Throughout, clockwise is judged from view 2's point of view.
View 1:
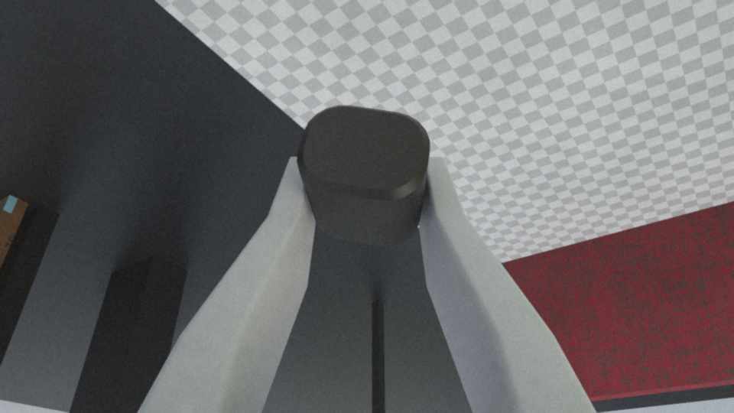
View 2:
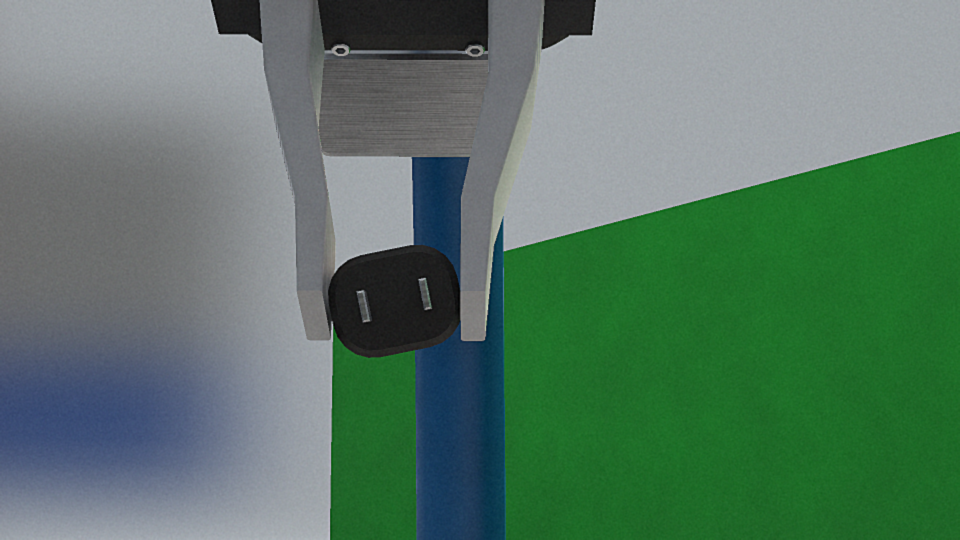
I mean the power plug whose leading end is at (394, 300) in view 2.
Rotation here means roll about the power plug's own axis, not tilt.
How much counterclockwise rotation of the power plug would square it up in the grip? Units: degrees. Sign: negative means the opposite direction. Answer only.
-12
